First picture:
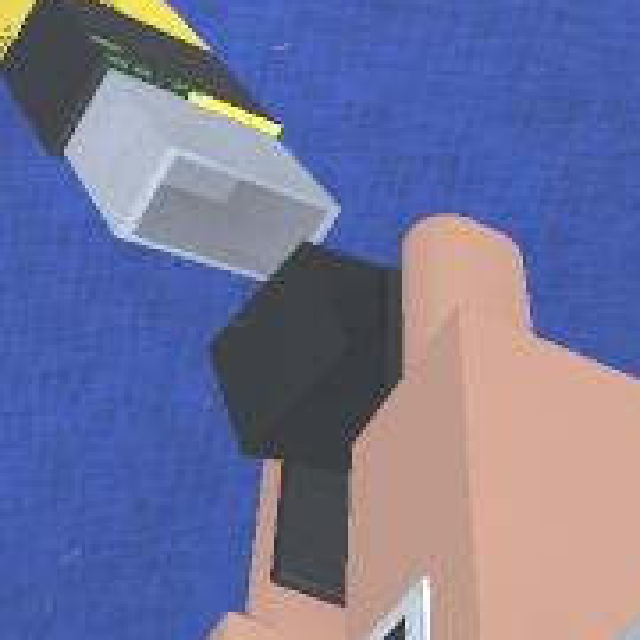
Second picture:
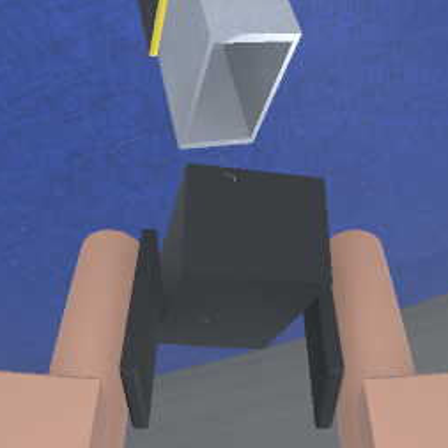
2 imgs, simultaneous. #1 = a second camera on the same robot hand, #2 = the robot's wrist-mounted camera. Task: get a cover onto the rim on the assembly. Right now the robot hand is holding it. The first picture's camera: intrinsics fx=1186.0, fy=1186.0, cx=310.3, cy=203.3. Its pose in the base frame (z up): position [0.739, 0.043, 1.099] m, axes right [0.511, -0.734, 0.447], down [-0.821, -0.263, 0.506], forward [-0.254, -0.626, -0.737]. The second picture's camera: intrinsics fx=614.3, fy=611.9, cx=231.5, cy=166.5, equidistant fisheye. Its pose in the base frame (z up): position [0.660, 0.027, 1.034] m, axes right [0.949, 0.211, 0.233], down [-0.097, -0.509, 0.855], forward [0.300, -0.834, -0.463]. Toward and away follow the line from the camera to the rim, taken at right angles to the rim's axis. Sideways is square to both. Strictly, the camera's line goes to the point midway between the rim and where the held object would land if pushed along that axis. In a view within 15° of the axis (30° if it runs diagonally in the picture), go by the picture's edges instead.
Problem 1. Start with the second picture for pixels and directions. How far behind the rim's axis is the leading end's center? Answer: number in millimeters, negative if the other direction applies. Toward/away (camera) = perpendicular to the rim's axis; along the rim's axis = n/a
12.4
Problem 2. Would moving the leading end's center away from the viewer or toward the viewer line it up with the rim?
Toward
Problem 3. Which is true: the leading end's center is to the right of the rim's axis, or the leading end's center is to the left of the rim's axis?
Left
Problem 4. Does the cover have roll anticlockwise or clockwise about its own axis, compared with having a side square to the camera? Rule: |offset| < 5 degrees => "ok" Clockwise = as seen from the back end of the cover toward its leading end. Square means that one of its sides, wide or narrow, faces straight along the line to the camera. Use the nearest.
Clockwise
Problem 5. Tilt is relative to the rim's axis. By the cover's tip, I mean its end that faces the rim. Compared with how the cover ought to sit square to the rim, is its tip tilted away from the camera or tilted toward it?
Away from the camera
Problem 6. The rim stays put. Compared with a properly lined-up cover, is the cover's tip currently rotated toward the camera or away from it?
The tip is rotated 5° away from the camera.
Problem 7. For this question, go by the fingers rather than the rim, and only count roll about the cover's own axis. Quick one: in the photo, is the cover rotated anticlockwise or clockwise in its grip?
It's rotated clockwise in its grip.
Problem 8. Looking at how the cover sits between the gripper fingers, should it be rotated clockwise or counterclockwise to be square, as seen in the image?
Counterclockwise
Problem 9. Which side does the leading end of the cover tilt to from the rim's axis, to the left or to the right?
Right
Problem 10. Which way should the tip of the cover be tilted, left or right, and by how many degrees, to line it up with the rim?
Left, 13 degrees
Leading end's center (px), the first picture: [358, 322]
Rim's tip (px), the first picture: [234, 222]
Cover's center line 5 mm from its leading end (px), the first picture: [371, 352]
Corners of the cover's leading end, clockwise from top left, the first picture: [302, 237], [498, 302], [404, 392], [205, 345]
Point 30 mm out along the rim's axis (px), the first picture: [338, 357]
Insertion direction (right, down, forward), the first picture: [-0.45, -0.51, 0.74]
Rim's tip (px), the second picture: [234, 96]
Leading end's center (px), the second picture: [230, 224]
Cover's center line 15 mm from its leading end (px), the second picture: [230, 309]
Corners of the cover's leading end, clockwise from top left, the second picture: [186, 161], [324, 177], [261, 268], [158, 259]
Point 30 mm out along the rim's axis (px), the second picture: [285, 268]
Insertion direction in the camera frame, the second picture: [-0.23, -0.86, 0.46]
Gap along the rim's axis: 16.2 mm
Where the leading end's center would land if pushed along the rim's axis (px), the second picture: [209, 143]
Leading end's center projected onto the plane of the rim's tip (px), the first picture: [303, 256]
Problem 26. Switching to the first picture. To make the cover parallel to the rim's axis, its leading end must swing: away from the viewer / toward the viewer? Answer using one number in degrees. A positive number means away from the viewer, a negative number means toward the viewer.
6
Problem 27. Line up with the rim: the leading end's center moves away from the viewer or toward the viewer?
Toward
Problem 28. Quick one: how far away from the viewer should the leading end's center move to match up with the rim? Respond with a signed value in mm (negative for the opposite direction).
-13.1
